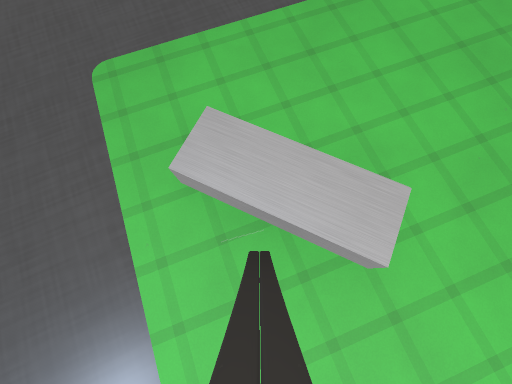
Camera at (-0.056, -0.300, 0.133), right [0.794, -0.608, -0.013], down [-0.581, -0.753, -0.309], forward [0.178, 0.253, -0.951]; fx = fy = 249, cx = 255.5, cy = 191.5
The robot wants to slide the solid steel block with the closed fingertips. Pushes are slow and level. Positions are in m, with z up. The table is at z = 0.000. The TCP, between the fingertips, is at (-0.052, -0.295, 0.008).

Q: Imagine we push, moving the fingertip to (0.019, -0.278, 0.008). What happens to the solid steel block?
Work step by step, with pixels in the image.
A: The push goes from (259, 257) to (341, 152).
In the image, it goes mostly up.
The center of mass is at (285, 185).
The push's line passes right of the center of mass.
Pushing up, right of the center of mass, turns it counterclockwise.
Answer: It slides, and turns counterclockwise by about 45° (seen from above).

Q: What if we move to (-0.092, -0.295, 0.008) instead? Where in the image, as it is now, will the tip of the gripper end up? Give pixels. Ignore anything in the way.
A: (188, 313)
